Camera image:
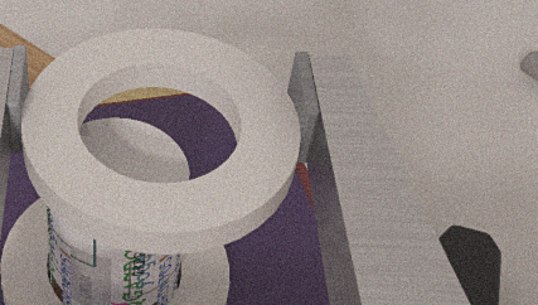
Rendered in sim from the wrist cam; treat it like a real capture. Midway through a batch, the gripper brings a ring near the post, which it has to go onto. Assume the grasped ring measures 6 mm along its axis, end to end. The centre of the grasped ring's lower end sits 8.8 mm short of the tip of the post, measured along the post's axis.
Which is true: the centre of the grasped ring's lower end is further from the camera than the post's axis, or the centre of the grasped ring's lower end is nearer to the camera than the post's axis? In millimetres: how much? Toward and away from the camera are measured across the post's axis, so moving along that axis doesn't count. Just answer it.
Nearer, 0.9 mm
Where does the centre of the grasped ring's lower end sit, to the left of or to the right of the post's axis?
Right
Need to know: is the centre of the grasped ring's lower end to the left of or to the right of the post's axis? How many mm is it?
Right, 6.5 mm
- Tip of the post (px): [116, 170]
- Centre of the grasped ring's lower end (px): [156, 143]
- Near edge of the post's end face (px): [112, 229]
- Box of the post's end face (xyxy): [44, 118, 188, 229]
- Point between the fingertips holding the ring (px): [157, 72]
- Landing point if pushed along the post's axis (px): [154, 177]
